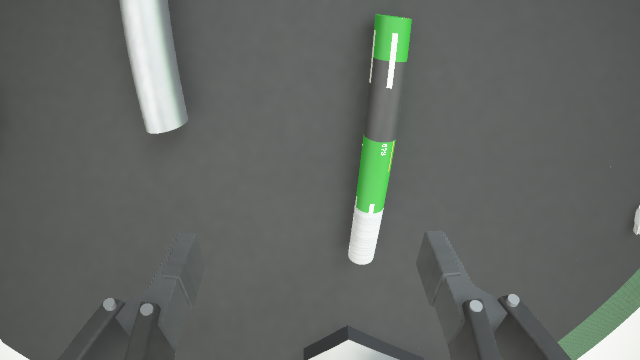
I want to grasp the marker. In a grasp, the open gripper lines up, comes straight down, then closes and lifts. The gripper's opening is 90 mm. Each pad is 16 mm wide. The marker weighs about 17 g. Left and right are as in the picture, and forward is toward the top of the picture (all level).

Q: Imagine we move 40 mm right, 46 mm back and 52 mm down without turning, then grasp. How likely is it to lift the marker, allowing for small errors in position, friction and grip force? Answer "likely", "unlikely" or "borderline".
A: likely
